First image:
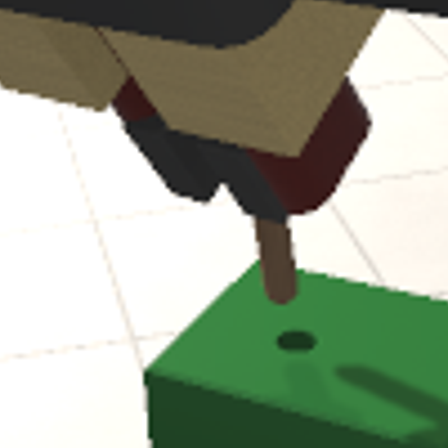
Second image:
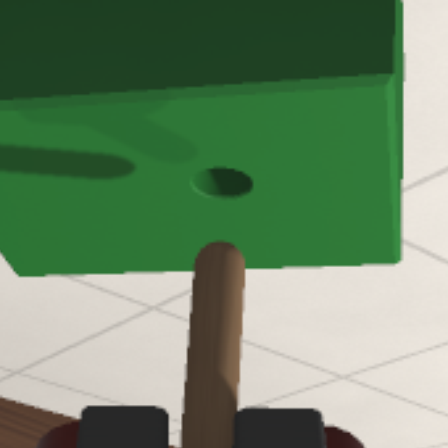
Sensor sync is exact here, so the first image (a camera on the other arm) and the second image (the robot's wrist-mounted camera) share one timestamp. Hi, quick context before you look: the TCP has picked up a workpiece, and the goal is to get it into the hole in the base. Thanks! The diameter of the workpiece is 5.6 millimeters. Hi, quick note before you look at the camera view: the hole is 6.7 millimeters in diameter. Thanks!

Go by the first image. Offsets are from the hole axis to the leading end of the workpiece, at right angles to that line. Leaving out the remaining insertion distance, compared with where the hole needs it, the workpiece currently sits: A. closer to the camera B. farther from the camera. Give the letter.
A
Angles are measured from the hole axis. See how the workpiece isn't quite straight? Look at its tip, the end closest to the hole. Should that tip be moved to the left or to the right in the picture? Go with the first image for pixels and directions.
Left
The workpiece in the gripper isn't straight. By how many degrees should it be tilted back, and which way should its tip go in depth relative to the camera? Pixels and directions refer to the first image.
8°, tip toward the camera
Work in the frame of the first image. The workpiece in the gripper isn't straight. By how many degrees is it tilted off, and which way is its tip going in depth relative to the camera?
8°, tip away from the camera
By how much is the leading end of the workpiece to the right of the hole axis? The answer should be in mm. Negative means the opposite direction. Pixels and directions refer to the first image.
-2.1
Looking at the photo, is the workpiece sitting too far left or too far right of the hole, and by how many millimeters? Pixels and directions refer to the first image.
Too far left, 2.1 mm
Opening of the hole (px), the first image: (297, 340)
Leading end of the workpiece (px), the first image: (283, 300)
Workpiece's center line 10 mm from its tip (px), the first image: (275, 251)
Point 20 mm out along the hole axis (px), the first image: (294, 236)
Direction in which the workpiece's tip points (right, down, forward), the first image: [0.22, 0.81, 0.55]
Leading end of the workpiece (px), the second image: (221, 246)
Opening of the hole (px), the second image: (221, 184)
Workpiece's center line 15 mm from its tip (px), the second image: (213, 365)
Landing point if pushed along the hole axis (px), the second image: (225, 170)
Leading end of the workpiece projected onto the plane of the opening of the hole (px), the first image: (285, 348)
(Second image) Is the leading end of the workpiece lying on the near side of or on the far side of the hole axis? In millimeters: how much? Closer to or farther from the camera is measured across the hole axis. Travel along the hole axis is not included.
3.0 mm to the near side
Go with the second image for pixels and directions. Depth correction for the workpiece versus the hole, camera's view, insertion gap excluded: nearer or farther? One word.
farther
